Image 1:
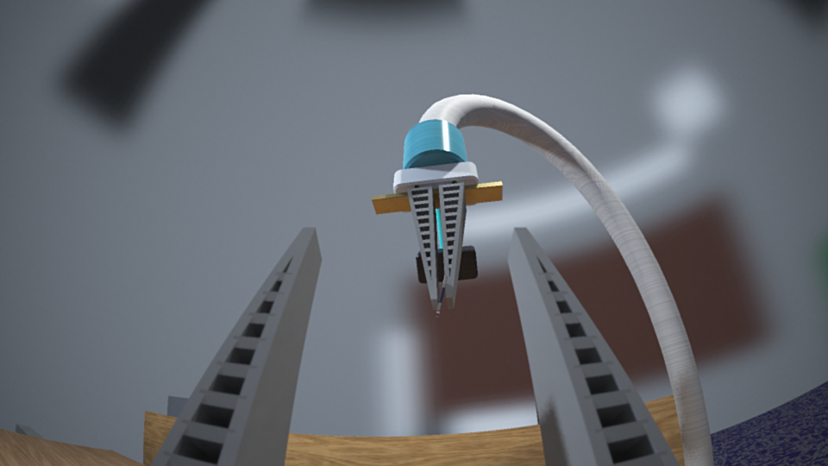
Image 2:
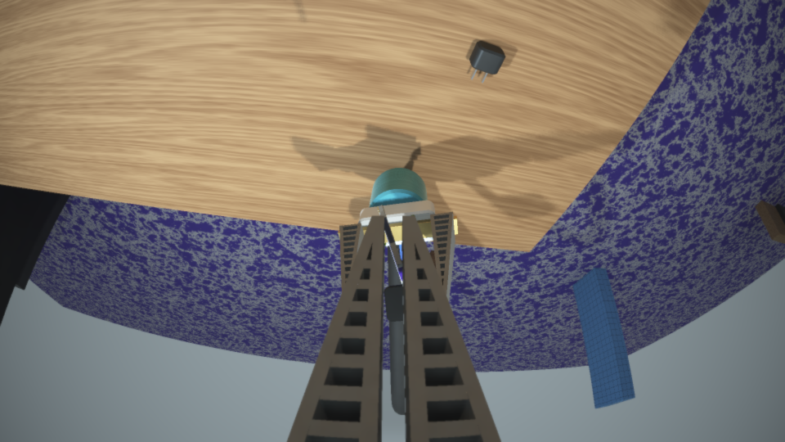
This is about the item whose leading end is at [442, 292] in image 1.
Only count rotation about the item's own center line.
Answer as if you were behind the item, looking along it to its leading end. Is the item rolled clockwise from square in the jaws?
no
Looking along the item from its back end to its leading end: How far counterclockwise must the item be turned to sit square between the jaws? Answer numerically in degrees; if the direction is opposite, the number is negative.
-17
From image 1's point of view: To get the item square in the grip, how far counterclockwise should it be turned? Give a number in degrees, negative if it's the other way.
17
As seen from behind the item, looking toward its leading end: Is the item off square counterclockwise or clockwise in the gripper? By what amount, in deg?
counterclockwise, 17 deg
